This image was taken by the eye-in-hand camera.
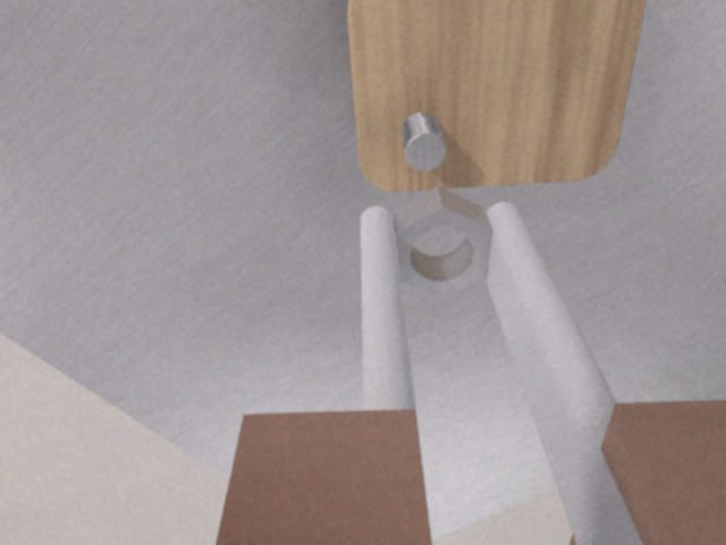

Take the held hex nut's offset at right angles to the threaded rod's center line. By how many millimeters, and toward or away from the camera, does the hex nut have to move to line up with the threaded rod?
1 mm toward the camera.
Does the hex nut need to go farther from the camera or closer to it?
Closer to the camera, by 1 mm.
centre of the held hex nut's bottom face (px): (437, 230)
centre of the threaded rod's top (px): (425, 152)
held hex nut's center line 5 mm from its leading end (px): (439, 244)
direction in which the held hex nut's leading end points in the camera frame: [0.03, -0.56, 0.83]
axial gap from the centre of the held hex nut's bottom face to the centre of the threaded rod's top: 35 mm
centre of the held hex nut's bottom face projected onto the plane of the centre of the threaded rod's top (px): (421, 157)
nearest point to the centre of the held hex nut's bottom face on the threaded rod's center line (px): (443, 225)
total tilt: 1°
